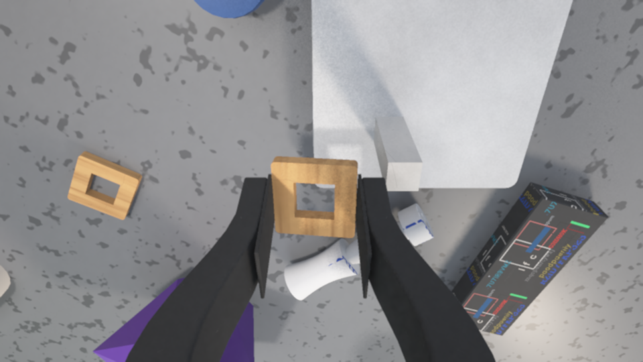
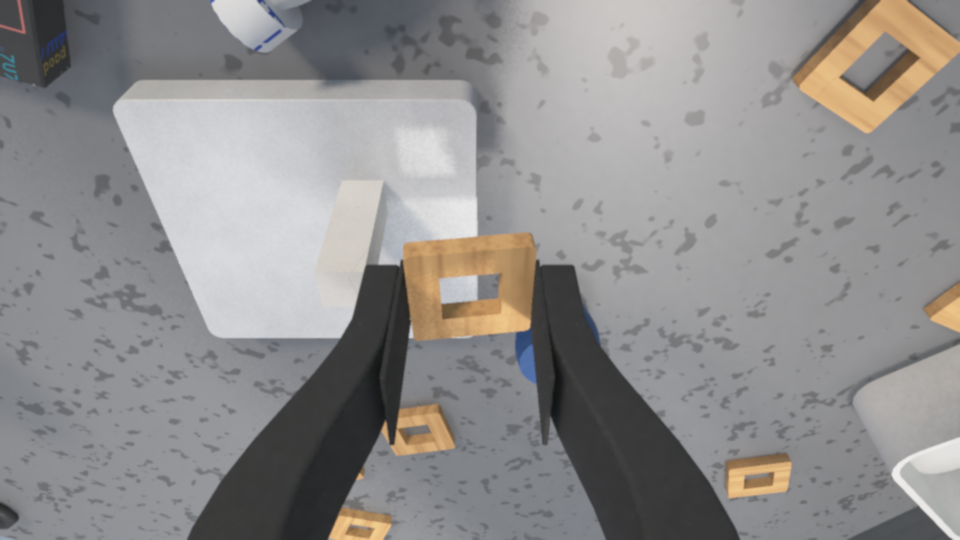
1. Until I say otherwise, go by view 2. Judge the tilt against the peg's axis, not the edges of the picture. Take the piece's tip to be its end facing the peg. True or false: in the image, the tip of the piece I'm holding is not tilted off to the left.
False
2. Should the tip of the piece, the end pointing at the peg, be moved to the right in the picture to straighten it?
Yes
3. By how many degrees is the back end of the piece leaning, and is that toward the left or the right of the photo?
7.5°, toward the right.
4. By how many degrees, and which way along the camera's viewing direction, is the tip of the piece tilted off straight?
2.6° toward the camera
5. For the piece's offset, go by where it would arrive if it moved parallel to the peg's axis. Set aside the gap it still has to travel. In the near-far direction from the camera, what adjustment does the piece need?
Move it farther from the camera.
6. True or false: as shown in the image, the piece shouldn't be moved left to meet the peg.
False
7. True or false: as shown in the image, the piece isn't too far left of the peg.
True
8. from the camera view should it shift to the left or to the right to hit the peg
to the left
